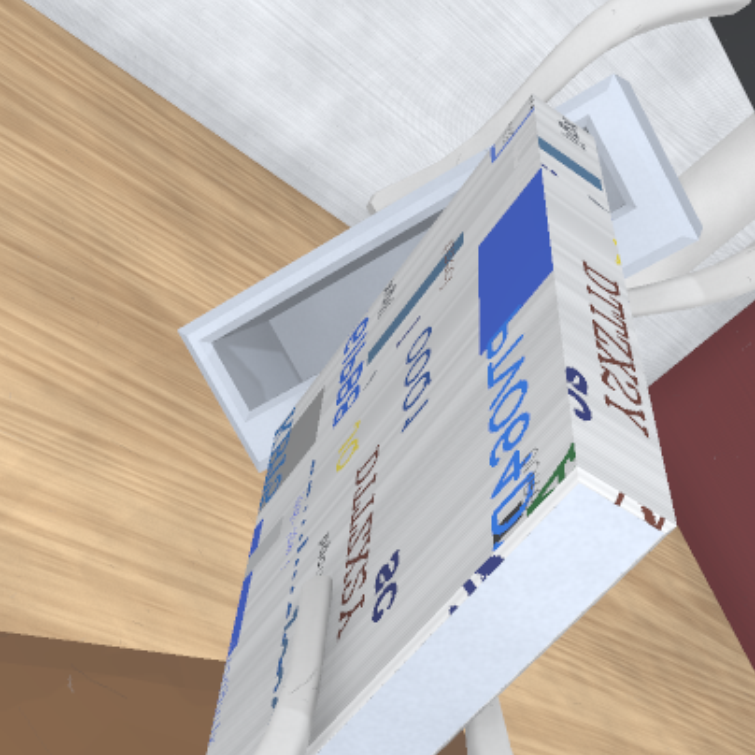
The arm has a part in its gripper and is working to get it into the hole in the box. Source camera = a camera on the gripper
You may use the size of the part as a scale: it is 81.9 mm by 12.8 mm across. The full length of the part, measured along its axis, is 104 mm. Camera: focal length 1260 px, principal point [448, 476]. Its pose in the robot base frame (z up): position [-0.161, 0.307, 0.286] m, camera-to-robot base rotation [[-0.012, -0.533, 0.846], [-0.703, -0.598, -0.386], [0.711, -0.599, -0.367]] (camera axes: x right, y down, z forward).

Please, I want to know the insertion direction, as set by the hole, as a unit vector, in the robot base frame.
[0.93, -0.36, -0.04]
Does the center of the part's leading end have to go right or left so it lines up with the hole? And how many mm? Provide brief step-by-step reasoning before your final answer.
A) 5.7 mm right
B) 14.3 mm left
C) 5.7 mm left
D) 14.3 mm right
Leading end at [422, 293], hole at [406, 277]
Gap along the axis ≈ 11.0 mm
Pushed straight in, it lands at [435, 287]
Its miss has a component of 29.5 px right
Scale that way ≈ 5.15 px/mm
Offset = 29.5 / 5.15 = 5.7 mm
Answer: C
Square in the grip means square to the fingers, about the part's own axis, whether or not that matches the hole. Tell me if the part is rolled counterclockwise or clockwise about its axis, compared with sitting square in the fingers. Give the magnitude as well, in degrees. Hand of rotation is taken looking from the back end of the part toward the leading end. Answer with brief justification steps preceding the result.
Across its leading end, its midline runs from [396, 277] to [447, 309]
Square in the fingers, that would run from [391, 291] to [453, 296]
So it's rolled about 31° clockwise
Answer: 31 degrees clockwise
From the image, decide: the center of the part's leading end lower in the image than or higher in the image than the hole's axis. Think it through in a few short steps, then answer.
Leading end at [422, 293], hole at [406, 277]
Gap along the axis ≈ 11.0 mm
Pushed straight in, it lands at [435, 287]
Its miss has a component of 8.8 px down in the image
Scale that way ≈ 5.33 px/mm
Offset = 8.8 / 5.33 = 1.7 mm
Answer: Lower
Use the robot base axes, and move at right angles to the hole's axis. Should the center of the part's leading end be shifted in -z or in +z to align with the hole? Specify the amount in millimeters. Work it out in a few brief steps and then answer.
Move right ≈ -5.7 mm, along [-0.21, -0.64, 0.74]
Move down in the image ≈ -1.6 mm, along [-0.30, -0.68, -0.67]
z: -5.7 × 0.74 + -1.6 × -0.67 = -3.1 mm
Answer: 3.1 mm -z
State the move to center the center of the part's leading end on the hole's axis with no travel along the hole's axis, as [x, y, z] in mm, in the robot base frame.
[1.7, 4.8, -3.1]
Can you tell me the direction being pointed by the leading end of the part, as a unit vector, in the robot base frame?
[1.00, 0.04, 0.07]
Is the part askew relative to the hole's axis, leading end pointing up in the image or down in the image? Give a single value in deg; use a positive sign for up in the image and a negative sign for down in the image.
22
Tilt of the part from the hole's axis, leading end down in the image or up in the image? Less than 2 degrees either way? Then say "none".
Up
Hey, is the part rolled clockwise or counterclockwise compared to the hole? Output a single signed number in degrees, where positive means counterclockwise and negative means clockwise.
23
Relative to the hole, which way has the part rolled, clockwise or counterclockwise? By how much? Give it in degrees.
23 degrees counterclockwise
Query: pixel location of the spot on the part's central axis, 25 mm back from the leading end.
[417, 367]
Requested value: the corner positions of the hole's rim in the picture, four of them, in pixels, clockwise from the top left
[207, 344], [584, 126], [625, 204], [247, 412]
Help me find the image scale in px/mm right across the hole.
5.1
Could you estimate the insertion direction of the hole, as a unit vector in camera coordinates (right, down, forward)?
[0.21, -0.25, 0.94]
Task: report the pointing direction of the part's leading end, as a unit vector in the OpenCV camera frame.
[0.01, -0.60, 0.80]
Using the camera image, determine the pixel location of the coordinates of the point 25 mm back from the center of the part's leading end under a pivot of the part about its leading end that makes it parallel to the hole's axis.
[386, 311]
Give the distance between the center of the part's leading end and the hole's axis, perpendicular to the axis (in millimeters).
6.0
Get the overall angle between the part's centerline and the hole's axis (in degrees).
24
